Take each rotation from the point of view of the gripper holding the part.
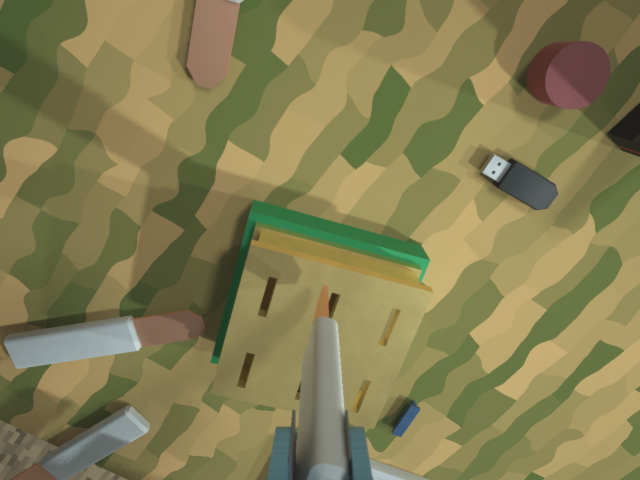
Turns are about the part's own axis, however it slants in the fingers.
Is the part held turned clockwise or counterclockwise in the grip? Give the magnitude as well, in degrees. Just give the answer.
clockwise, 15°
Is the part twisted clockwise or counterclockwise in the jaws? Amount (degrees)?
clockwise, 15°
